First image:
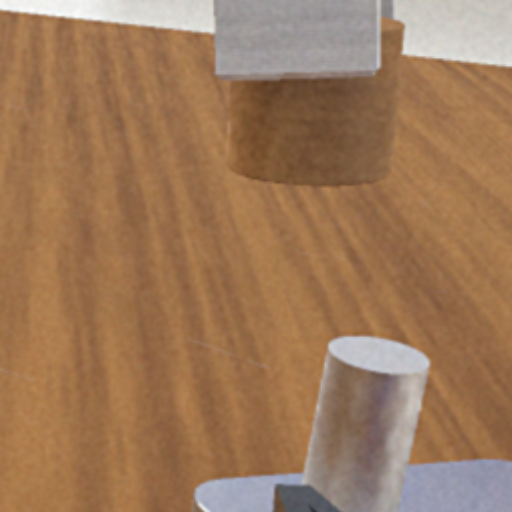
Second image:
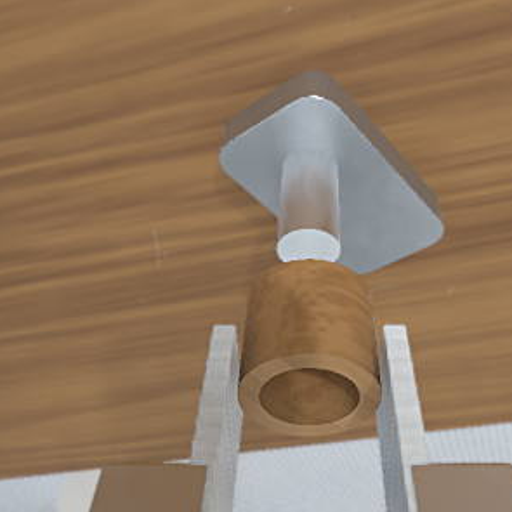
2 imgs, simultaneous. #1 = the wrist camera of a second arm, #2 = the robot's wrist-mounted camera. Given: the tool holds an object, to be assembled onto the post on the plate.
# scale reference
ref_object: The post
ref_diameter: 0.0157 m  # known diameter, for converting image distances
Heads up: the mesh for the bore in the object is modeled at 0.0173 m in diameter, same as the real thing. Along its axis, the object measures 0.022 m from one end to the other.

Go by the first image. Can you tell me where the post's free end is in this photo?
(378, 354)
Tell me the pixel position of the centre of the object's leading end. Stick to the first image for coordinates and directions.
(308, 168)
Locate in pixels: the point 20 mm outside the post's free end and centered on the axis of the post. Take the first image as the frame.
(404, 230)
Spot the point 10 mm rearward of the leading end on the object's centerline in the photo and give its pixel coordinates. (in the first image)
(313, 101)
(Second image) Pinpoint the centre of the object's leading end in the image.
(309, 302)
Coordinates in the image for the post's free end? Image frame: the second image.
(308, 250)
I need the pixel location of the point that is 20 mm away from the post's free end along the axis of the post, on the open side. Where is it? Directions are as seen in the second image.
(307, 318)
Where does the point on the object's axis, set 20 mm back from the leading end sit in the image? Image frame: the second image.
(309, 390)
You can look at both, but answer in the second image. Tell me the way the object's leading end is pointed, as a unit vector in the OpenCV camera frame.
[0.00, -0.63, 0.78]
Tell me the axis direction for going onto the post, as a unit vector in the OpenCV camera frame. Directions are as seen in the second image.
[0.01, -0.71, 0.71]
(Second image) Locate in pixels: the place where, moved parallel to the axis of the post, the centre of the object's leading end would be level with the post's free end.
(310, 205)
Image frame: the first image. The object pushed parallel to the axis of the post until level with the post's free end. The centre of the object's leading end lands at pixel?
(279, 334)
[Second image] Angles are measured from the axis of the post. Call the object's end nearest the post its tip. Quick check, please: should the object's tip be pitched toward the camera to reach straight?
Yes
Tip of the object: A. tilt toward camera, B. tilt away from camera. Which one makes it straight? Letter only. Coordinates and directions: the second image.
A
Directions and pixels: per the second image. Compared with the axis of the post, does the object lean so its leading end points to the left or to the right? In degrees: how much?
left, 0.5°
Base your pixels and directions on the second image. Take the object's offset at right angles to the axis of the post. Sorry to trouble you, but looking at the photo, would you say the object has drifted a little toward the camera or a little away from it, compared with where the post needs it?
toward
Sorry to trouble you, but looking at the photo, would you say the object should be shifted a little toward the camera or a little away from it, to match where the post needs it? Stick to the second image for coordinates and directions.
away
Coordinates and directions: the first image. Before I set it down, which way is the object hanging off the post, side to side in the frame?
Left
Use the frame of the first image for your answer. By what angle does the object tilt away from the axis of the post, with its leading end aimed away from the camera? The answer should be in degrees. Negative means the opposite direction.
-0.9
